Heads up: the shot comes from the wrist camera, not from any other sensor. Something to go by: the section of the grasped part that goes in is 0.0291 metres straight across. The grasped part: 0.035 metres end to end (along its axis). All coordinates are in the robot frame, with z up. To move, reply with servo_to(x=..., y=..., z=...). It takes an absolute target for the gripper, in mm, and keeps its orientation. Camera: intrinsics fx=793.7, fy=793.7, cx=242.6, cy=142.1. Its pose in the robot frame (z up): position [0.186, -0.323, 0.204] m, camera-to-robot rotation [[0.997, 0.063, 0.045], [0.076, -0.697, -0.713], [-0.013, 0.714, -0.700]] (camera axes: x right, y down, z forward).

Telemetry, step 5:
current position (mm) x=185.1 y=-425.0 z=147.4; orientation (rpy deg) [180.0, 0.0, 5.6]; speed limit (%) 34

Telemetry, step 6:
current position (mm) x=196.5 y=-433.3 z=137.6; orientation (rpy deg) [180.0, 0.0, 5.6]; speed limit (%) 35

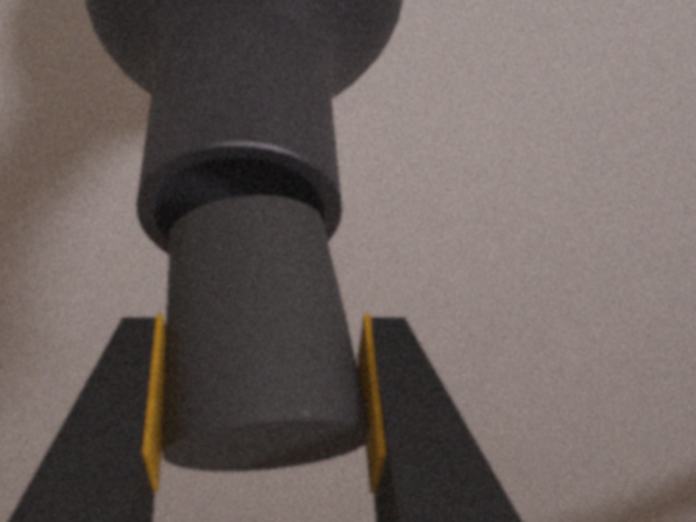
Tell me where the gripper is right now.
x=196.5 y=-433.3 z=137.6

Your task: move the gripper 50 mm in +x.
servo_to(x=246.5, y=-433.3, z=137.6)

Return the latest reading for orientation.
[180.0, 0.0, 5.6]

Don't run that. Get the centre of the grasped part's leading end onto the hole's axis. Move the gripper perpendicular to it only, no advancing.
servo_to(x=195.1, y=-433.4, z=137.6)
